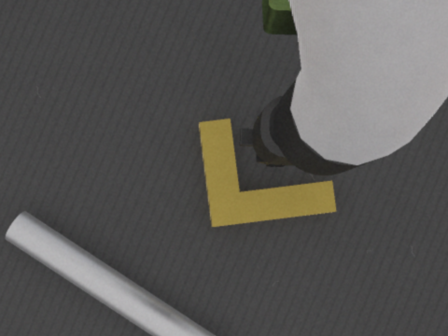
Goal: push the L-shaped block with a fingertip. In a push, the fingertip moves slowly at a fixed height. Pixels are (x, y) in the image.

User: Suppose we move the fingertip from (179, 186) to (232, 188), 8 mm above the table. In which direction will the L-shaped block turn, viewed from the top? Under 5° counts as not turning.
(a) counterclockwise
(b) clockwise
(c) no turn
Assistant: c
